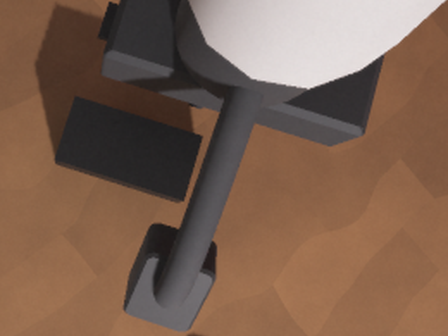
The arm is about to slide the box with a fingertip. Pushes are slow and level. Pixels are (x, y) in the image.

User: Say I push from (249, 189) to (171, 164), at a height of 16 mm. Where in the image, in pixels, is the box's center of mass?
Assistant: (127, 150)

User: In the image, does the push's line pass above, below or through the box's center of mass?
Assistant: Through it

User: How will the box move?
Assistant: It slides along with almost no turn.
